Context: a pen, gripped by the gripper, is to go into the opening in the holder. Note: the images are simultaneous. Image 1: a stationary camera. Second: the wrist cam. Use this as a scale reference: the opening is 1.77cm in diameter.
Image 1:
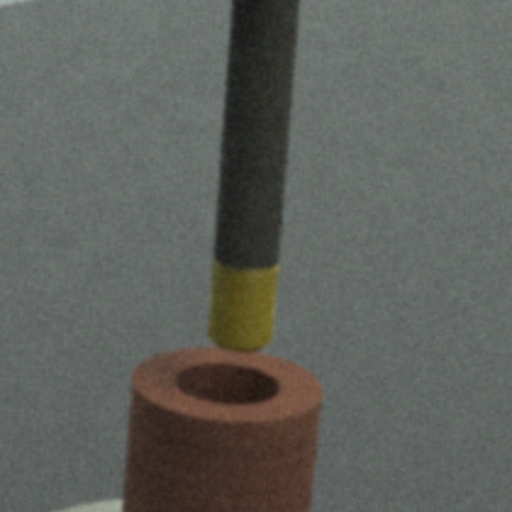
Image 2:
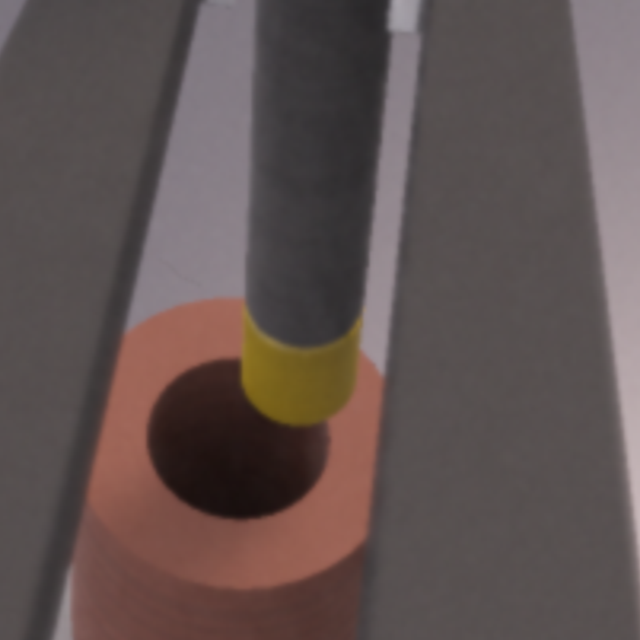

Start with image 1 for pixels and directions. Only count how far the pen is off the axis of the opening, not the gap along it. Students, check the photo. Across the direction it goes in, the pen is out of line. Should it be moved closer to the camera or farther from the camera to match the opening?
Farther
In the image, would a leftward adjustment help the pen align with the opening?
Yes
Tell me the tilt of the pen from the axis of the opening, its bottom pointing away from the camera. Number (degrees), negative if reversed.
-2
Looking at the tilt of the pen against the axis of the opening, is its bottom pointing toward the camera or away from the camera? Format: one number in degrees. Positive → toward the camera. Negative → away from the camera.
+2
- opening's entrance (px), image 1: (227, 383)
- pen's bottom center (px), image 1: (239, 343)
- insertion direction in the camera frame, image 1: [-0.03, 0.92, 0.39]
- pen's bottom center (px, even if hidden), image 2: (298, 380)
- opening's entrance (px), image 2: (238, 437)
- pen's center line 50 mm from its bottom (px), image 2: (321, 49)
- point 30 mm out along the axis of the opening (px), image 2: (258, 262)
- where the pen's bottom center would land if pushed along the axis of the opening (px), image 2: (291, 431)
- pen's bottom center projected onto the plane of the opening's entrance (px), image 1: (234, 396)
